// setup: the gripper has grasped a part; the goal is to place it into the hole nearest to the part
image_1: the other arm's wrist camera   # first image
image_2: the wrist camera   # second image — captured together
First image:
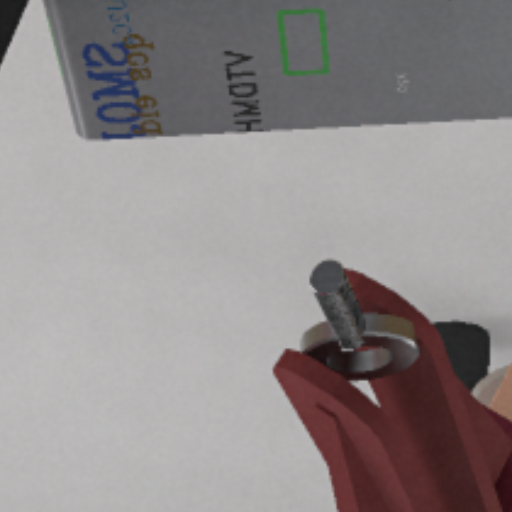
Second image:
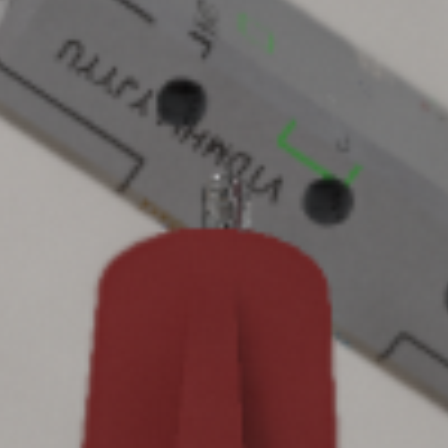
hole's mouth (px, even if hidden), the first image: (280, 91)
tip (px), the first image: (326, 276)
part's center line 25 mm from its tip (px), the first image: (365, 360)
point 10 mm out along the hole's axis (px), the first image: (288, 157)
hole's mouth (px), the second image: (181, 103)
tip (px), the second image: (225, 192)
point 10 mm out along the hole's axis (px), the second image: (179, 134)
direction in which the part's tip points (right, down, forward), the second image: [0.05, -0.56, 0.83]
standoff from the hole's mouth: 27 mm
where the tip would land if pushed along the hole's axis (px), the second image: (225, 101)
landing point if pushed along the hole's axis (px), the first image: (310, 109)
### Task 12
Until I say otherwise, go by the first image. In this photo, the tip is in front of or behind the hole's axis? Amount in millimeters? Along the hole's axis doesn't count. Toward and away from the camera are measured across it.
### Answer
in front, 3 mm
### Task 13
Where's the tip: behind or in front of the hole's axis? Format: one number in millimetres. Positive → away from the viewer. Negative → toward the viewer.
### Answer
-3
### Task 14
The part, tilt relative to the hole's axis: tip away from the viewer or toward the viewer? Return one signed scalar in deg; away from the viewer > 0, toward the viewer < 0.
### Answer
-9
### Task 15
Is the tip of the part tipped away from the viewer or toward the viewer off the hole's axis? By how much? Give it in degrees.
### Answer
toward, 9°
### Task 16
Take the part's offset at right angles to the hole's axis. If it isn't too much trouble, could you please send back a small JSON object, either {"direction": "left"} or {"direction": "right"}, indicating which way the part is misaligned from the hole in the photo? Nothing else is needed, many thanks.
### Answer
{"direction": "right"}
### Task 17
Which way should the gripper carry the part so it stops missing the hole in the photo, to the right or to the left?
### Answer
It should carry it to the left.
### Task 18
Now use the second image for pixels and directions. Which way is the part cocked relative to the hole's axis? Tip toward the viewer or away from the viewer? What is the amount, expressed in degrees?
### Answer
toward, 13°
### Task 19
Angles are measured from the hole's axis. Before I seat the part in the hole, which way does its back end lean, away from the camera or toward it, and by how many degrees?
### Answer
Away from the camera, by 13 degrees.
